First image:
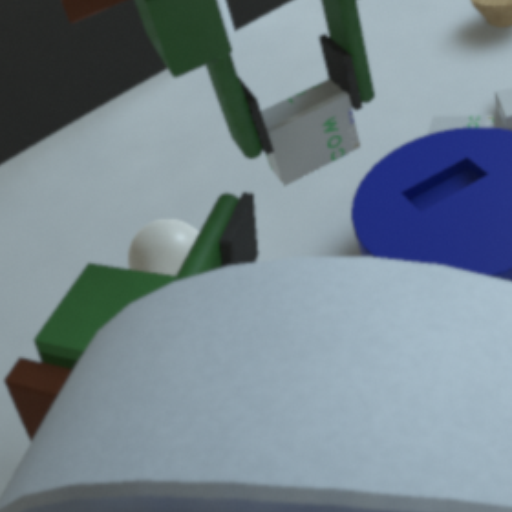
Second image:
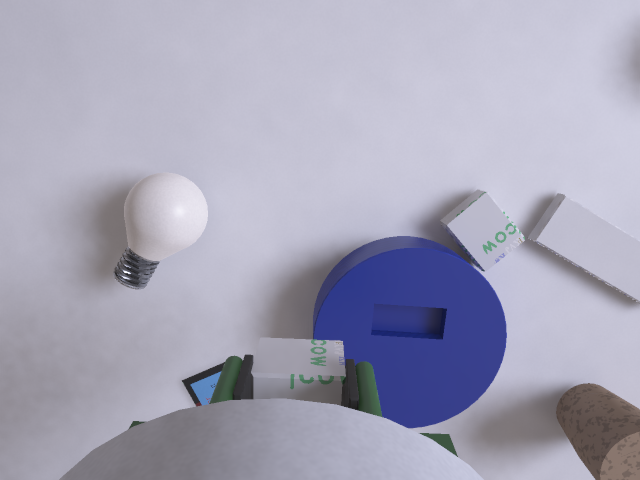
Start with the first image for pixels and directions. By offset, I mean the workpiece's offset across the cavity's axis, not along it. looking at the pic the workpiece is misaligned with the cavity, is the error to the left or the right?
to the left
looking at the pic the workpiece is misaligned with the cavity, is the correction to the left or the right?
to the right
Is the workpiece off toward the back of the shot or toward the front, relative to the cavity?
Toward the front
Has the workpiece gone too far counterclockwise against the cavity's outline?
Yes
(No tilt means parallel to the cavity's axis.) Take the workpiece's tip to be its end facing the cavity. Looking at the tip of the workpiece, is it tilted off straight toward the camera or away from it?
Away
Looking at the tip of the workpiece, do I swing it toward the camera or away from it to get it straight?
Toward
